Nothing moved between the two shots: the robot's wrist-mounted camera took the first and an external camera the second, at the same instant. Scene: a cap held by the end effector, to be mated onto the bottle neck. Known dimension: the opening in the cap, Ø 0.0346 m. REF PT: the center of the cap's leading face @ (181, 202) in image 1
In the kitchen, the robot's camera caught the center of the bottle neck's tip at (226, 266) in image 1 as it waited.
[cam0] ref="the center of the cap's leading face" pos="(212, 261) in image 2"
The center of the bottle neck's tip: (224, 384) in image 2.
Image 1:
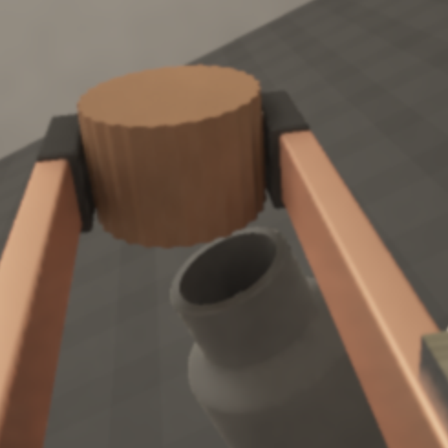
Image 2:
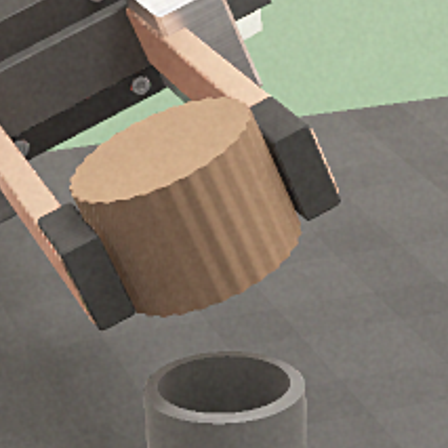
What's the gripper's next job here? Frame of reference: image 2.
Swing the cap's back end 21° to the right and 3° away from the viewer, pivoting on its lower end. Shift the cap 1.2 mm to the right and 6.3 mm toward the viewer. Then push it straight on.
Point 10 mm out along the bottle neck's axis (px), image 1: (209, 235)
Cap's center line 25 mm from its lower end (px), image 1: (169, 97)
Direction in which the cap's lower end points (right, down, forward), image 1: [0.08, 0.90, 0.43]
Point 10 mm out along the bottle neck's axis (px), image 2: (222, 338)
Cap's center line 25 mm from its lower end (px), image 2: (161, 153)
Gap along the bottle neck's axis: 24.0 mm
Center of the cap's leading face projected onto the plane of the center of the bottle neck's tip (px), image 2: (217, 370)
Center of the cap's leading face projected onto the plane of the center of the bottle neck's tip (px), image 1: (227, 281)
